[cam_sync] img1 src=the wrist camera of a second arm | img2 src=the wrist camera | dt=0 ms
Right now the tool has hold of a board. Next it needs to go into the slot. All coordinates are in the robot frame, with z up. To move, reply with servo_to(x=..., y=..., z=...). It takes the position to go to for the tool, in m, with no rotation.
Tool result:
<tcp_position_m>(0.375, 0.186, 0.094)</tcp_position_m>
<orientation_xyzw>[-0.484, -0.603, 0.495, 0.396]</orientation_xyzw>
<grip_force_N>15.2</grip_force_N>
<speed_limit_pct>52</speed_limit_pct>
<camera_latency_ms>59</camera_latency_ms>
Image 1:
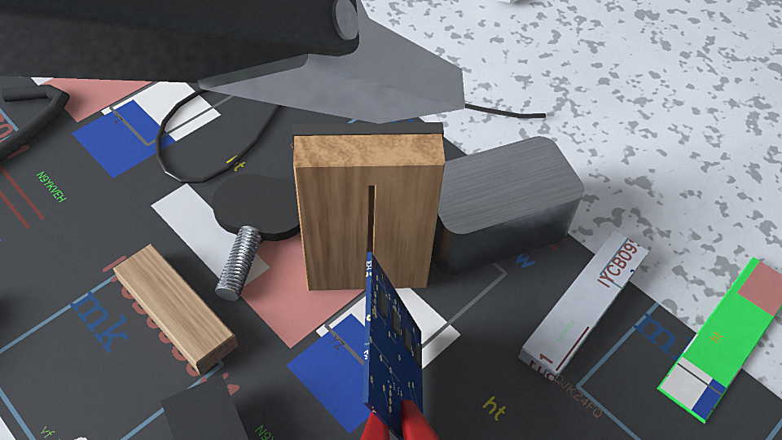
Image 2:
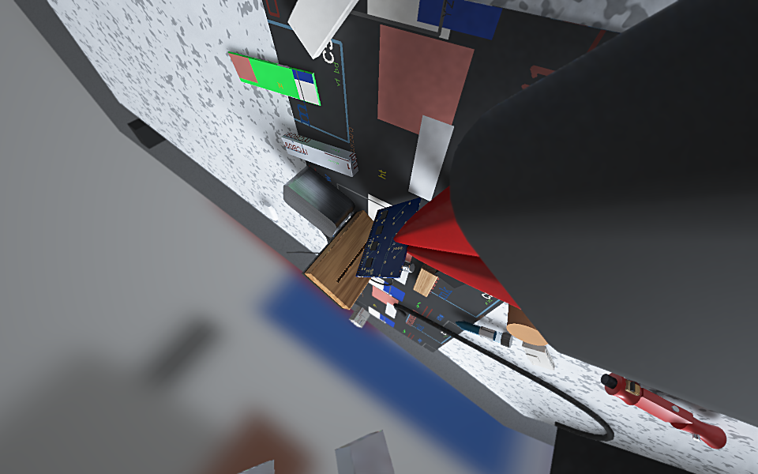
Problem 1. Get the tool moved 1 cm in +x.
servo_to(x=0.385, y=0.186, z=0.094)

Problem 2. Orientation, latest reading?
[-0.484, -0.603, 0.495, 0.396]
